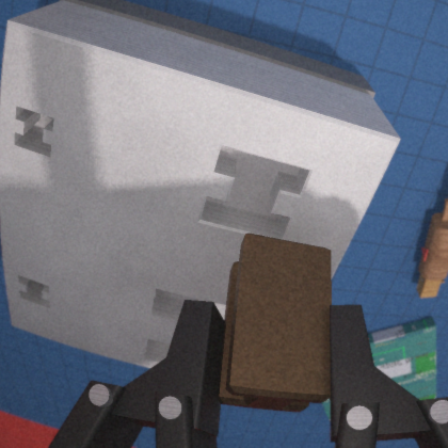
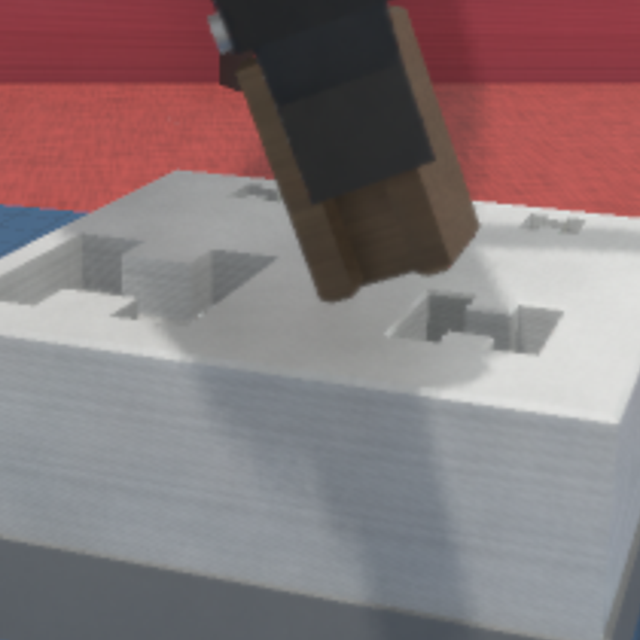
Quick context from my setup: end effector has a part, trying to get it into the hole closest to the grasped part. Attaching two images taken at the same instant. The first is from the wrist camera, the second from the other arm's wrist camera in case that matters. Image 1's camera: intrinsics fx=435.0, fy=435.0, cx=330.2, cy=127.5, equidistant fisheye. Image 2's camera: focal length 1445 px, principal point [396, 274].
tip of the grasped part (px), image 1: [277, 257]
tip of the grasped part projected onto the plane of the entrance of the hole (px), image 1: [276, 234]
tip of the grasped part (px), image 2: [405, 269]
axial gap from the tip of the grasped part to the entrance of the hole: 9.4 mm
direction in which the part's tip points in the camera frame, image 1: [-0.01, -0.70, 0.72]
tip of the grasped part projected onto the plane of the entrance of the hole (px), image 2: [402, 331]
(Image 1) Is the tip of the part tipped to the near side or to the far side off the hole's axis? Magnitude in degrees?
near side, 21.0°
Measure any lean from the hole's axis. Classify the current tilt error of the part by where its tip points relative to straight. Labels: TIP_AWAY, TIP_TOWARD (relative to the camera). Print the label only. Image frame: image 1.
TIP_TOWARD
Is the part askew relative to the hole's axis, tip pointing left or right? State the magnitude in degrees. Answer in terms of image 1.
right, 6.2°
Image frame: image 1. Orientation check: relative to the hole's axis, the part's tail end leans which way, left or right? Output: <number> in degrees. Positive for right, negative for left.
-6.2
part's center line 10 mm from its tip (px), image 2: [381, 204]
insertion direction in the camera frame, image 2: [-0.03, 0.95, 0.30]
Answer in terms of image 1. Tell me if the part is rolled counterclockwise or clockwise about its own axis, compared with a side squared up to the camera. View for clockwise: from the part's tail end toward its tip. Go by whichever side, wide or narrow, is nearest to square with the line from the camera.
clockwise
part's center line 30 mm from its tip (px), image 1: [271, 378]
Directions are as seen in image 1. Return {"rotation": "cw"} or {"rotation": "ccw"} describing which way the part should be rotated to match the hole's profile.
{"rotation": "cw"}
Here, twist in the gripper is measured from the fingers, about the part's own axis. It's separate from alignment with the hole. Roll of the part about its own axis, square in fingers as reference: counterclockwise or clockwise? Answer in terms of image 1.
clockwise
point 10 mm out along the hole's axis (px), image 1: [252, 221]
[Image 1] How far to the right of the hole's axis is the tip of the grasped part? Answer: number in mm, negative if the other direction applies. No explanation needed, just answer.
5.5
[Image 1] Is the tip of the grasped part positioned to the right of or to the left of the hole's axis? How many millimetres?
right, 5.5 mm
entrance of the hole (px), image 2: [479, 320]
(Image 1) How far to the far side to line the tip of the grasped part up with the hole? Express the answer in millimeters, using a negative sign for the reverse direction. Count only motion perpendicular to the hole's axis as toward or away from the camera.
-11.6
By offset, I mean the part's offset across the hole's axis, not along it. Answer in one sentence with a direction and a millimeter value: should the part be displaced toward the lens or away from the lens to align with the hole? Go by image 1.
It should be displaced 11.6 mm toward the lens.
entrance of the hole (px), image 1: [253, 197]
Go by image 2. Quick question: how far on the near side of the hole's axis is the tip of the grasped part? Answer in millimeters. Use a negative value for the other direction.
6.3
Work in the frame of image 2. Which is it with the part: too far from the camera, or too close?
Too close to the camera, 6.3 mm.
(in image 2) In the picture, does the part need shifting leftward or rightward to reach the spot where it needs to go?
It needs shifting rightward.
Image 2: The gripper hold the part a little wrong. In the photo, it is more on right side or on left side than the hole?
Left side
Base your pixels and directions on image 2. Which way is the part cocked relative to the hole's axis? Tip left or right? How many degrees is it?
right, 21.2°
